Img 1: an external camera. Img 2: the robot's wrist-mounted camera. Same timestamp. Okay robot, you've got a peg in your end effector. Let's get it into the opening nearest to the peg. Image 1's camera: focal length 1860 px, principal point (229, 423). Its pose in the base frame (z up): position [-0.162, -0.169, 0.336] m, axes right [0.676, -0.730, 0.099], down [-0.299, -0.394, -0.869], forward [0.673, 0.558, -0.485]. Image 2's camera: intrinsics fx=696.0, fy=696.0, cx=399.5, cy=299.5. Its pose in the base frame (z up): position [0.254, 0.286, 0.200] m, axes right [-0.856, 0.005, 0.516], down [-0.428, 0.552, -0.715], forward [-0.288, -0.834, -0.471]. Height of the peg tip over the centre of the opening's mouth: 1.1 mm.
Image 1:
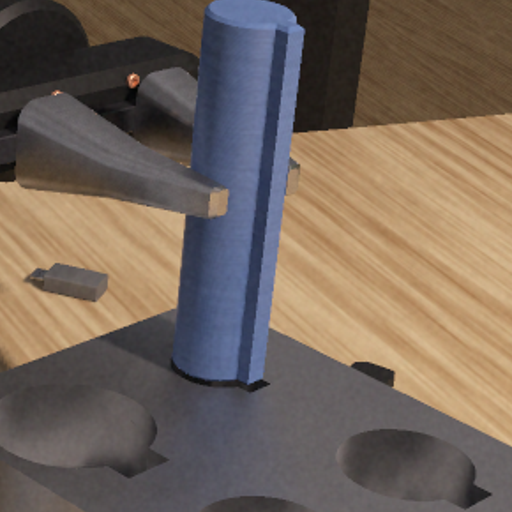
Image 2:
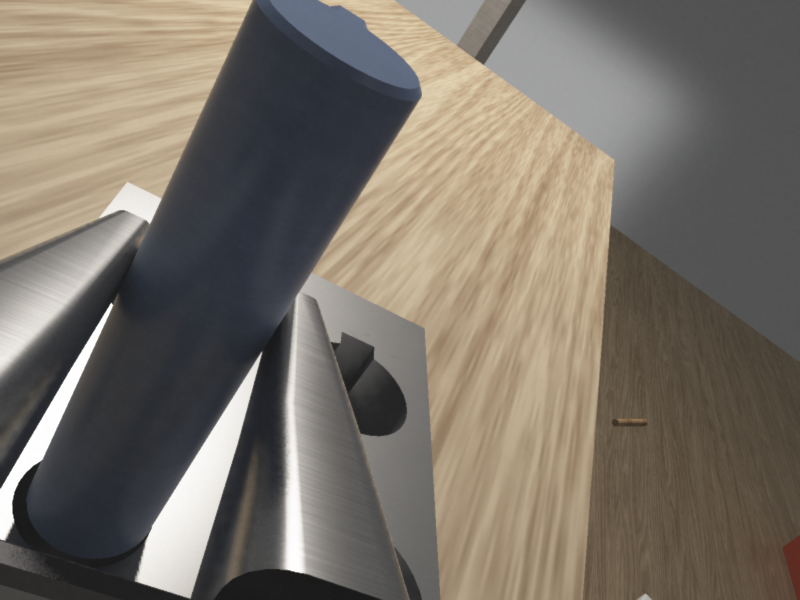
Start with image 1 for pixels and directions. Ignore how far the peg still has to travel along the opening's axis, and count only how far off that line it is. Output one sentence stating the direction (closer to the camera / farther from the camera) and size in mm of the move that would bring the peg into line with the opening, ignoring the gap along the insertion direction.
Move it 0.6 mm farther from the camera.
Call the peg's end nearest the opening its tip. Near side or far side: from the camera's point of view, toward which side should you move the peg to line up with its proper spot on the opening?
Far side
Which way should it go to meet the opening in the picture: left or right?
Right
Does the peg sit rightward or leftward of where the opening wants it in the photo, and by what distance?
Leftward, 0.9 mm
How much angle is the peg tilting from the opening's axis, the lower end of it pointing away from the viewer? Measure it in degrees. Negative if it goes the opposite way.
0
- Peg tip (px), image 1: (213, 363)
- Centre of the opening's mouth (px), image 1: (216, 365)
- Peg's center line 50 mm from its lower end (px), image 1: (228, 221)
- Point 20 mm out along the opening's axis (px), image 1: (222, 310)
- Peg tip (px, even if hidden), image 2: (92, 505)
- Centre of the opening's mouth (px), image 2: (87, 505)
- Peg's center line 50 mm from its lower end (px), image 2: (174, 354)
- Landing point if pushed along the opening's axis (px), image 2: (91, 508)
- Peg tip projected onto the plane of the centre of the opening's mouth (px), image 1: (213, 366)
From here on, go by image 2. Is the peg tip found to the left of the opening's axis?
No
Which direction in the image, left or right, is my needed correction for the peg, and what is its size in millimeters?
Left, 1.0 mm
